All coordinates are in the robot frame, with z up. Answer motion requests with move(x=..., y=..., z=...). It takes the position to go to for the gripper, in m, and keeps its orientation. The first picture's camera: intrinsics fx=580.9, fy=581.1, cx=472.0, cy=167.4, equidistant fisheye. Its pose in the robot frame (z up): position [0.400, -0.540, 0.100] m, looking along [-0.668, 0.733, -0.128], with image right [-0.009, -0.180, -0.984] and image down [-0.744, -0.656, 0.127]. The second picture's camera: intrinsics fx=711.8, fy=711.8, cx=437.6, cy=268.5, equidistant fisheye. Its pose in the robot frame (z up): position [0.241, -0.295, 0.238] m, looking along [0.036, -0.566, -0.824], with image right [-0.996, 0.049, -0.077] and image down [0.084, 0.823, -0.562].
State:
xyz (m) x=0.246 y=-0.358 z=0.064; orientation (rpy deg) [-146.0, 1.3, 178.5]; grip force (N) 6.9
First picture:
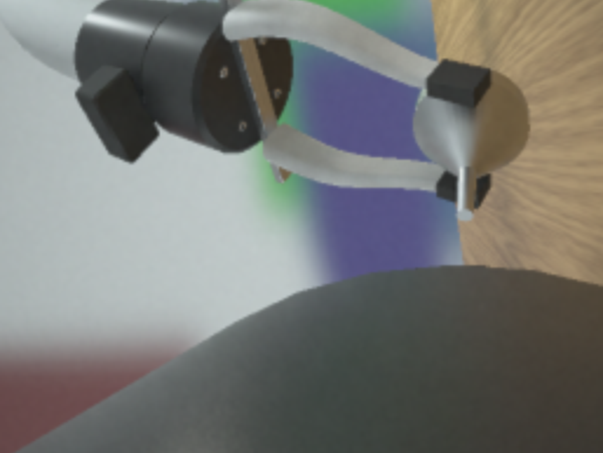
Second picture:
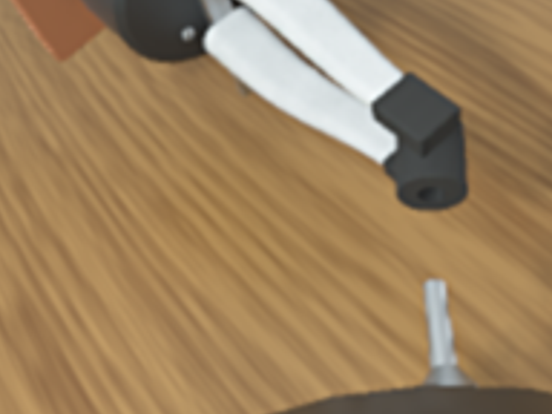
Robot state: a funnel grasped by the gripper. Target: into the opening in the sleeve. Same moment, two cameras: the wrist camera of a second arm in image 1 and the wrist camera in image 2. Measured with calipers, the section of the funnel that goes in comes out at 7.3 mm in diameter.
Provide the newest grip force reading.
6.9 N

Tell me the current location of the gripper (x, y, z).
x=0.246 y=-0.358 z=0.064

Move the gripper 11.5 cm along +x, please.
move(x=0.361, y=-0.358, z=0.064)
